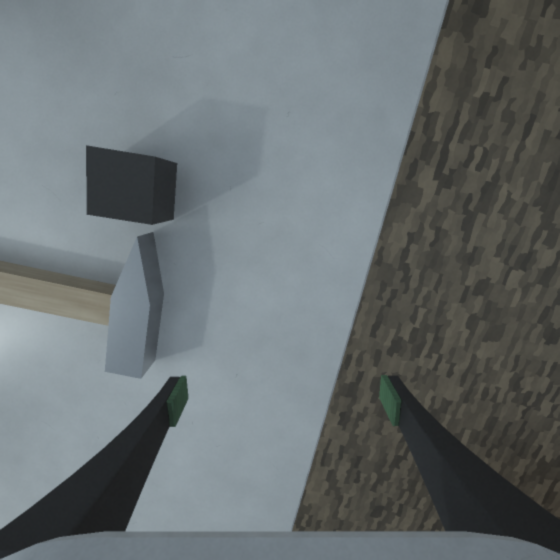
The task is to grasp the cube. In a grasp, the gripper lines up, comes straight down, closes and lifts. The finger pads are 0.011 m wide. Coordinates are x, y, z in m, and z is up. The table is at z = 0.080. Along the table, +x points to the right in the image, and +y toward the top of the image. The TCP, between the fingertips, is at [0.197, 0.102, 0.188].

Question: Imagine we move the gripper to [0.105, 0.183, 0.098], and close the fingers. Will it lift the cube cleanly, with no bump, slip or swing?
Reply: Yes

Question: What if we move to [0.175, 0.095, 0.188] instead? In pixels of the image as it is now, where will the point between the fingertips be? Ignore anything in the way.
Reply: [231, 401]

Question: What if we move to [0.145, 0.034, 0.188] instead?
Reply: [173, 511]

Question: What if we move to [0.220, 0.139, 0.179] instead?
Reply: [338, 296]

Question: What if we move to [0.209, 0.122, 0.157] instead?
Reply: [307, 314]

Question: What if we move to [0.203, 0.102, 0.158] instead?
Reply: [294, 352]

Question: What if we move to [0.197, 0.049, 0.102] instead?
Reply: [282, 380]

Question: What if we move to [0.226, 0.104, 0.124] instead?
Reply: [330, 321]

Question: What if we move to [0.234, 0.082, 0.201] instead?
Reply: [378, 451]
